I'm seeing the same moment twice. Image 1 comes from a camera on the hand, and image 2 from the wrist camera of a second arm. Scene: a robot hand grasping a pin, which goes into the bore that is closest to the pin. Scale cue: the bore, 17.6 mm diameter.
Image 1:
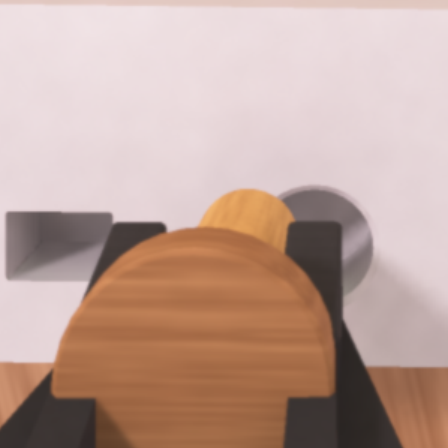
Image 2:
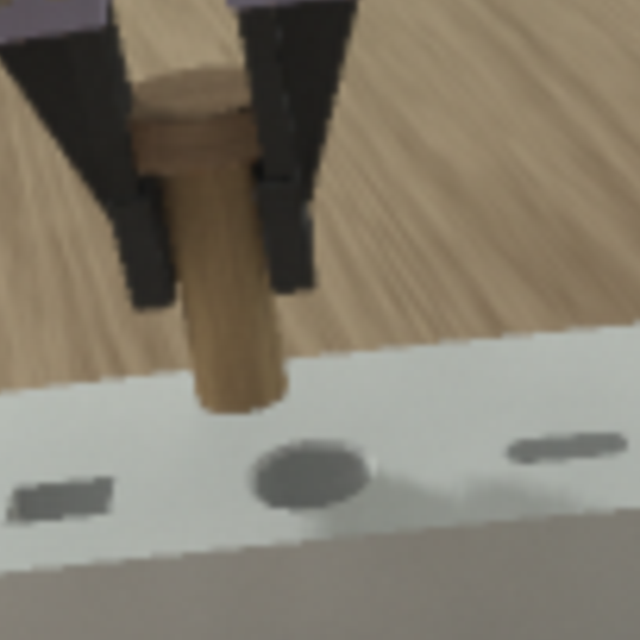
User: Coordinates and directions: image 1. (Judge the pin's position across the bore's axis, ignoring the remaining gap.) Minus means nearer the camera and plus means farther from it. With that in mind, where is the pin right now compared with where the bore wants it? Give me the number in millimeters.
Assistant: -4.0 mm

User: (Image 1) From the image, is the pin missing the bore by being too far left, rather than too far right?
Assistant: Yes

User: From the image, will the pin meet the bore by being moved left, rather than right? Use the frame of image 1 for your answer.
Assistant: No

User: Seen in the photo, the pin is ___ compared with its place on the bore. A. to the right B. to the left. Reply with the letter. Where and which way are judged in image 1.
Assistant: B

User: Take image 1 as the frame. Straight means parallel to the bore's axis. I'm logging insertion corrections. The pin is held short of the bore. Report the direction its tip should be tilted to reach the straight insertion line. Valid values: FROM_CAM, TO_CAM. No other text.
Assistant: TO_CAM

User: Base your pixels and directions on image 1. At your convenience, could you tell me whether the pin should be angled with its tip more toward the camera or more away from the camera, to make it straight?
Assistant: Toward
